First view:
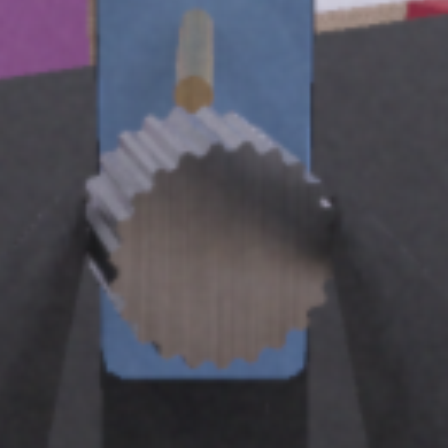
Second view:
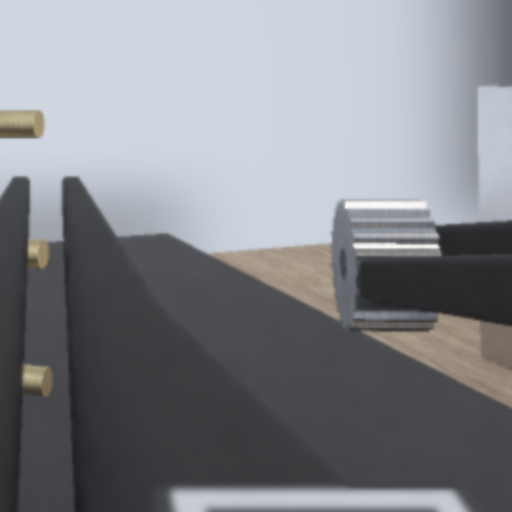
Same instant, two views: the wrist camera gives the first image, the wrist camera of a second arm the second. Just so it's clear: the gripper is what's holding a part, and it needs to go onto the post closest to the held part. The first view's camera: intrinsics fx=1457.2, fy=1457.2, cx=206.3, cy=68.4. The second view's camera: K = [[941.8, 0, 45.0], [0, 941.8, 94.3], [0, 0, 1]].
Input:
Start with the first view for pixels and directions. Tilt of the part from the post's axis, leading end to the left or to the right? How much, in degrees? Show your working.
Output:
Leading end at [188, 212]
10 mm back along its center line: [215, 243]
If it were straight, that would be at [187, 243]
The difference has a component of 28.1 px to the right
At about 9.87 px/mm, that's 28.1 / 9.87 = 2.8 mm
Its rear end leans asin(2.8 / 10) = 16° that way, so its leading end points to the left
So: Left, 16°
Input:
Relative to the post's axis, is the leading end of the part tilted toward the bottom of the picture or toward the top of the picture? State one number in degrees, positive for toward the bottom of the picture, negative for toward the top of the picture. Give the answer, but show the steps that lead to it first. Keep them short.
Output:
Leading end at [188, 212]
10 mm back along its center line: [215, 243]
If it were straight, that would be at [187, 243]
The difference has a component of 1.1 px toward the bottom of the picture
At about 9.38 px/mm, that's 1.1 / 9.38 = 0.1 mm
Its rear end leans asin(0.1 / 10) = 1° that way, so its leading end points toward the top of the picture
So: -1
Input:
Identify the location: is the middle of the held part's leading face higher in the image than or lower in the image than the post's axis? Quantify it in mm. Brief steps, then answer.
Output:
Leading end at [188, 212], post at [193, 95]
Gap along the axis ≈ 60.1 mm
Pushed straight on, it lands at [193, 86]
Its miss has a component of 9.1 px toward the top of the picture
Scale that way ≈ 6.56 px/mm
Offset = 9.1 / 6.56 = 1.4 mm
So: Higher, 1.4 mm
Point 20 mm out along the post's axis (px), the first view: [192, 130]
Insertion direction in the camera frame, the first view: [0.00, -0.21, 0.98]
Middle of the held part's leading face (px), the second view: [343, 264]
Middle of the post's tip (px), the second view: [43, 253]
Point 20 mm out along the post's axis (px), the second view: [134, 259]
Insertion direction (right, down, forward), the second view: [-0.92, 0.01, 0.39]
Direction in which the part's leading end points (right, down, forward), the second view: [-0.99, 0.01, 0.11]
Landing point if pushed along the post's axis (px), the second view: [42, 247]
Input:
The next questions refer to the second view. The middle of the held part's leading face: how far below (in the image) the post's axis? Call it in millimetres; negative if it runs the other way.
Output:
-1.3
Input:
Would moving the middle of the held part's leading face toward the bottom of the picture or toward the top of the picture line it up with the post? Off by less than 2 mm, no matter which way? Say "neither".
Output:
neither
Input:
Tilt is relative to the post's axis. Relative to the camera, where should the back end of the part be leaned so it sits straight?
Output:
Toward the camera
